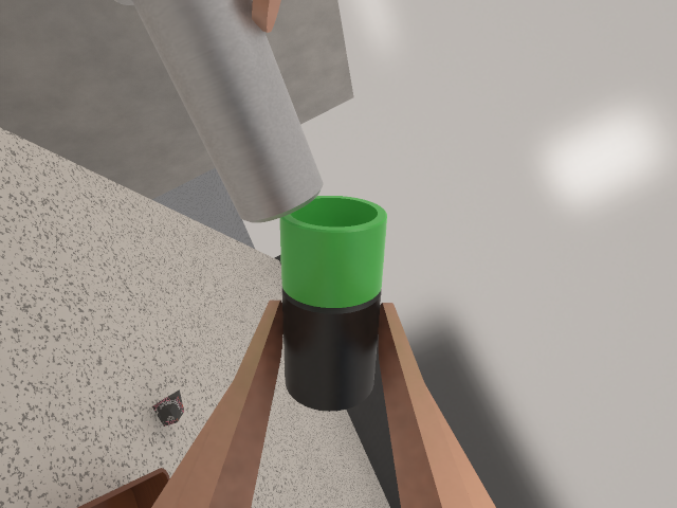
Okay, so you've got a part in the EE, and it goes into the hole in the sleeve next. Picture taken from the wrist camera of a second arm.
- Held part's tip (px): (283, 203)
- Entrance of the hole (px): (333, 211)
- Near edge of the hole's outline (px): (336, 227)
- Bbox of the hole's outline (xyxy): [289, 197, 377, 227]
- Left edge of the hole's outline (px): (289, 210)
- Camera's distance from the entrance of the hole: 10.6 cm
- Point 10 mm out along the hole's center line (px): (334, 170)
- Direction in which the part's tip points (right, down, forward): [0.34, 0.83, 0.44]
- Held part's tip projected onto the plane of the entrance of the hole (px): (284, 220)
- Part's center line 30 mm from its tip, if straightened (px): (279, 54)
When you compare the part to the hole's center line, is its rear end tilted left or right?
Left
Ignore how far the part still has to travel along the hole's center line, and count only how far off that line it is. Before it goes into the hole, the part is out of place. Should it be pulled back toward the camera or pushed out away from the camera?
Pushed out
